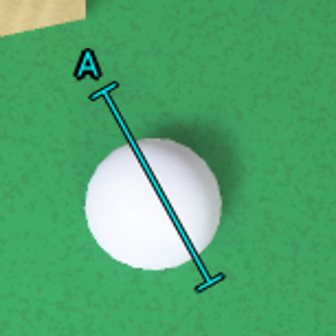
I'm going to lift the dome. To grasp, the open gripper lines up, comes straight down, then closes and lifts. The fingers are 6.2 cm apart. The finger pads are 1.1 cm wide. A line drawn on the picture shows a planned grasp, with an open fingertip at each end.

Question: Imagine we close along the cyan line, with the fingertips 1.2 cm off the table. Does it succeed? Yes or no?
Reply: No
